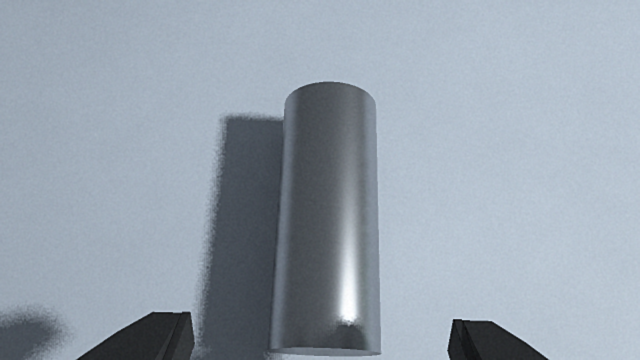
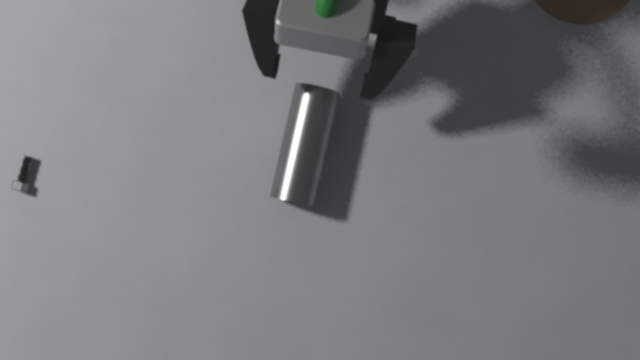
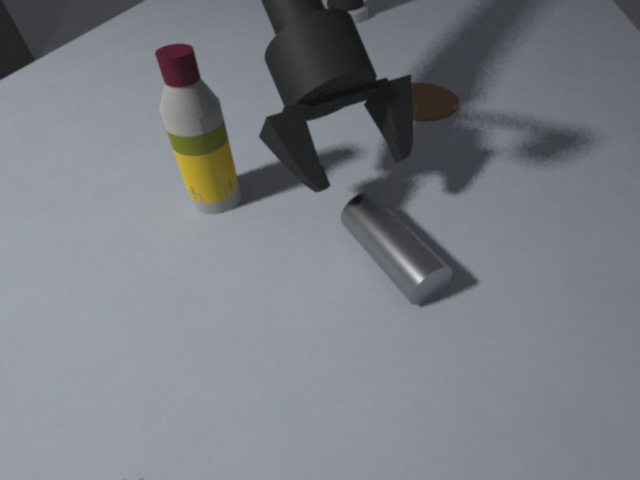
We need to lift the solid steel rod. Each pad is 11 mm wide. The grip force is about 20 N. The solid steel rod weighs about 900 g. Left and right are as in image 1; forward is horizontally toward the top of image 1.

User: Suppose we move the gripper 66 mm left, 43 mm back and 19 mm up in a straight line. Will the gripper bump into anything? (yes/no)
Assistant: no
